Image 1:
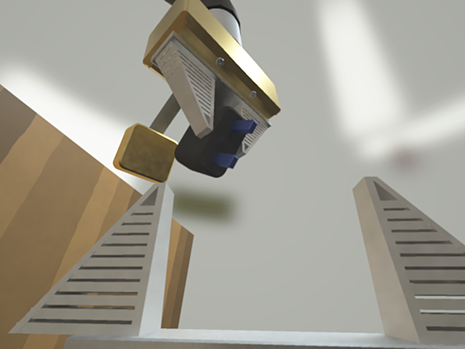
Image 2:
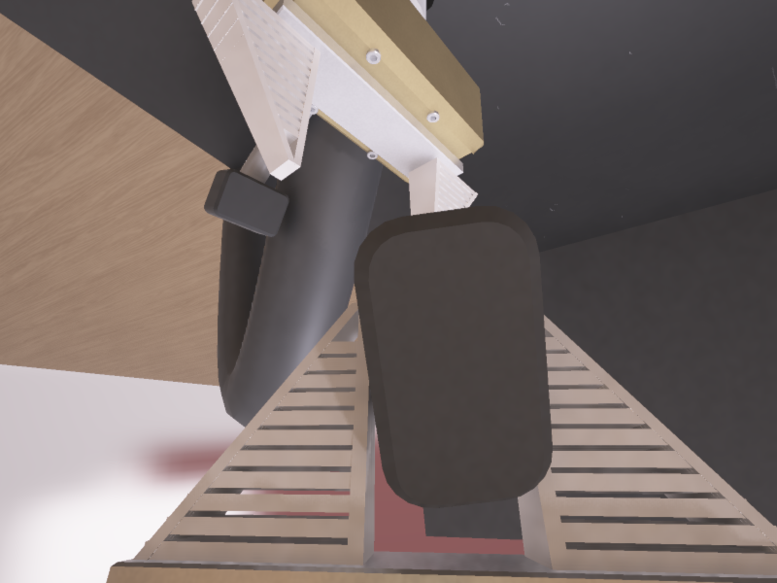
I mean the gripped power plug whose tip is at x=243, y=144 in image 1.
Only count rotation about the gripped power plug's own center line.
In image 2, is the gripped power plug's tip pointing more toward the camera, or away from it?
Away

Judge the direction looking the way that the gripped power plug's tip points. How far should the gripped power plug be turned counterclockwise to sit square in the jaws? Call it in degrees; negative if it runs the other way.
-5

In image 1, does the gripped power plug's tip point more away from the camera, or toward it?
Toward

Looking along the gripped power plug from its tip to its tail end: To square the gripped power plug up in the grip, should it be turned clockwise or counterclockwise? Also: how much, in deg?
Counterclockwise, 5°
